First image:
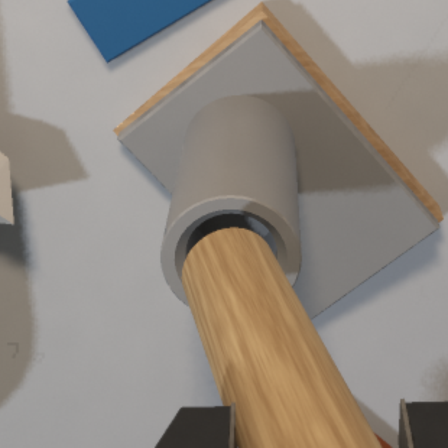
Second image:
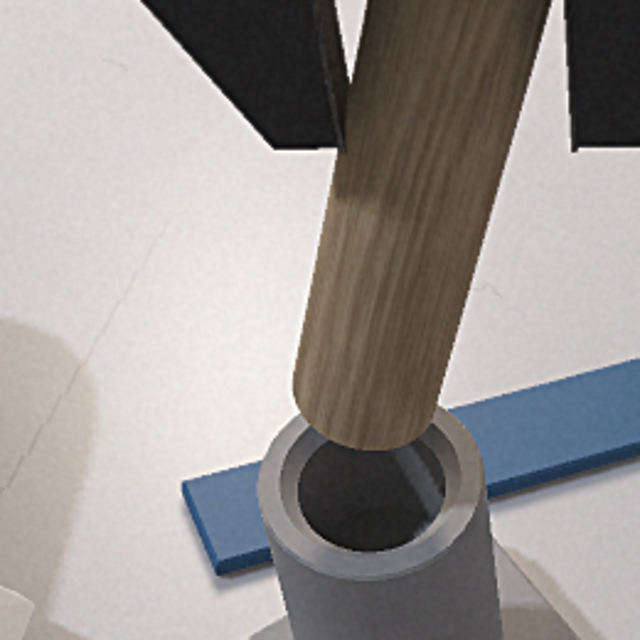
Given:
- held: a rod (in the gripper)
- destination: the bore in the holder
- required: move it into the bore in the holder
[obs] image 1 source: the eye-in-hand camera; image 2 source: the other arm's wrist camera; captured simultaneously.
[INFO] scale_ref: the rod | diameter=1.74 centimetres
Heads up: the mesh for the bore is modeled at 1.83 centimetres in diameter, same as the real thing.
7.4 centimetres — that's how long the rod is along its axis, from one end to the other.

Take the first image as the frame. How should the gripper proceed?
Tilt the rod's back end 14.5° left and 5.0° to the far side, pivoting on its tip. Move the rod 0.8 mm right and 4.3 mm to the far side. Then push it straight in.
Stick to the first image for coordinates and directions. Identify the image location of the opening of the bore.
[231, 259]
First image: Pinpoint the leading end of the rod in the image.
[226, 266]
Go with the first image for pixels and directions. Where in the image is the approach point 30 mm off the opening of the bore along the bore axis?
[223, 359]
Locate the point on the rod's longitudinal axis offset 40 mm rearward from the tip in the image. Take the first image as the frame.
[285, 398]
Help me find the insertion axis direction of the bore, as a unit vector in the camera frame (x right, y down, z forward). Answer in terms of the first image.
[-0.02, -0.29, 0.96]
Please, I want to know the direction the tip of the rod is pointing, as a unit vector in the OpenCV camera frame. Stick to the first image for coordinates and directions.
[-0.28, -0.22, 0.93]
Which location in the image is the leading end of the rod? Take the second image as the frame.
[361, 401]
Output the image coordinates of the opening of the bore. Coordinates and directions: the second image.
[369, 478]
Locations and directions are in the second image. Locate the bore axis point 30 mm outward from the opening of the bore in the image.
[339, 318]
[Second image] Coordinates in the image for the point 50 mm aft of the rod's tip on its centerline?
[436, 88]
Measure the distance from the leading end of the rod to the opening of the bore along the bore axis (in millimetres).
9.4 mm
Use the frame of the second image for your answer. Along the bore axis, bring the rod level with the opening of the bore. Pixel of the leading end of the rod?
[369, 448]
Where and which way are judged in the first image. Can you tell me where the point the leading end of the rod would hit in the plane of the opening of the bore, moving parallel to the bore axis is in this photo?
[228, 240]
